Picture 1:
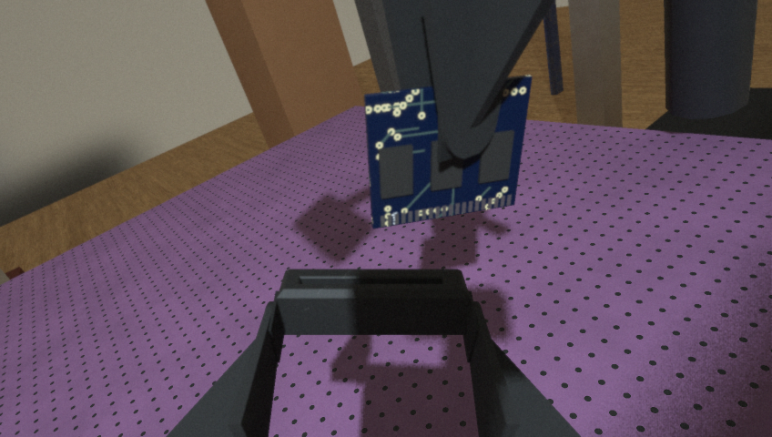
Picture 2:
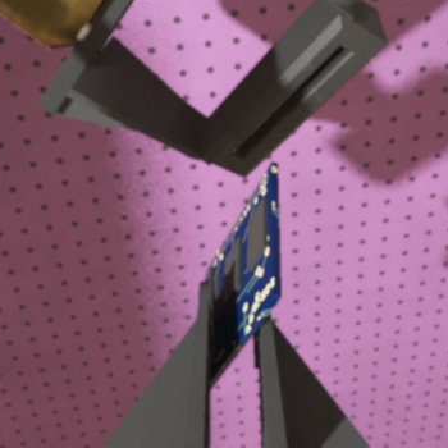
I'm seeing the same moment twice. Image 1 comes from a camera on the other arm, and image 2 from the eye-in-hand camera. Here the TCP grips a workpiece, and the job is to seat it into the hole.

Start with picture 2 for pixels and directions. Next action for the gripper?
Tilt the workpiece's tail end 3° right and 7° to the far side, pivoting on its leading end. Twist it 13° clockwise, as seen from its tail end. Shift the workpiece 14 mm right and 16 mm to the near side. Then slide it straight in.

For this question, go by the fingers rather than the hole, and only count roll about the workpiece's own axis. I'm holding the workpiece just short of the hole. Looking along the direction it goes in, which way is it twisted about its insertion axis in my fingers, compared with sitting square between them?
Clockwise

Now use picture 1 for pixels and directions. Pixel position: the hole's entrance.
[371, 280]

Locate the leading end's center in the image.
[444, 215]

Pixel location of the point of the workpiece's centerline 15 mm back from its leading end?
[446, 169]

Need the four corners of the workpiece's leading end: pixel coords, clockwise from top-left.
[372, 226], [511, 203], [513, 205], [373, 229]

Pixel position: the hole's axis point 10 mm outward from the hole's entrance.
[371, 252]

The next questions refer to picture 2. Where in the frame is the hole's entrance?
[286, 108]

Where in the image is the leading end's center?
[239, 220]

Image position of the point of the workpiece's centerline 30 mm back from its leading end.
[235, 322]

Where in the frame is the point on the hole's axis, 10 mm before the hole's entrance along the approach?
[290, 136]

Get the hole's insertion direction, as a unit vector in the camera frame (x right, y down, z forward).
[-0.02, -0.72, 0.70]

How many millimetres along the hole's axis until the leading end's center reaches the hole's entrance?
23 mm

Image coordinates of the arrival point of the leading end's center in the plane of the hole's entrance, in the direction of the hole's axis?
[236, 154]

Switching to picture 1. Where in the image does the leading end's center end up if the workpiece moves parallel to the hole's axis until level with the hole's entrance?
[439, 281]

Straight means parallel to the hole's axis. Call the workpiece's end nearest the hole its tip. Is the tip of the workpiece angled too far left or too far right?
Too far right
